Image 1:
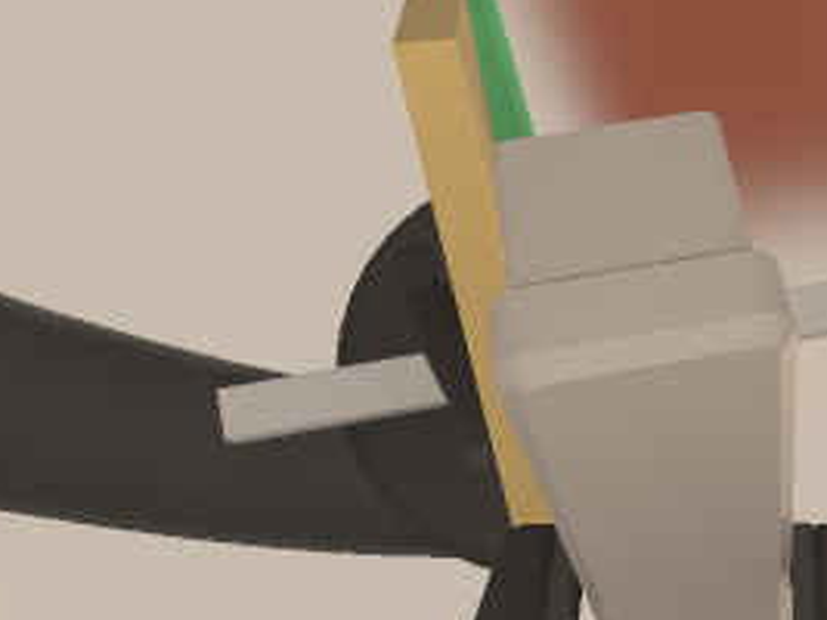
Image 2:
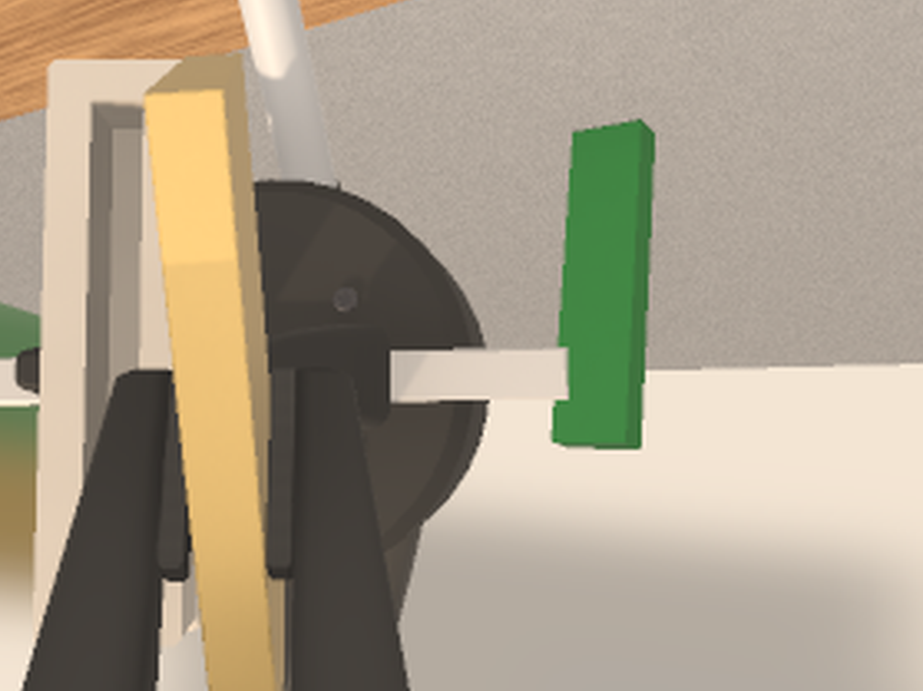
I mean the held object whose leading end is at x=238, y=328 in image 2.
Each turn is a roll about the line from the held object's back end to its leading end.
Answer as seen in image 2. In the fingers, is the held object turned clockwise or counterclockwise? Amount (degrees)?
Counterclockwise, 3 deg

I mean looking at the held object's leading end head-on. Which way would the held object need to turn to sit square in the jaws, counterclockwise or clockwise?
Counterclockwise

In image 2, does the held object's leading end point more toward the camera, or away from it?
Away

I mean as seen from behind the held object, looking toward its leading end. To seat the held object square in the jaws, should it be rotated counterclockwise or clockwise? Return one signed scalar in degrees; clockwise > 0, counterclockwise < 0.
3

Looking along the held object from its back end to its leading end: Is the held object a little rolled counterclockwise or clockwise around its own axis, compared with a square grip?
Counterclockwise
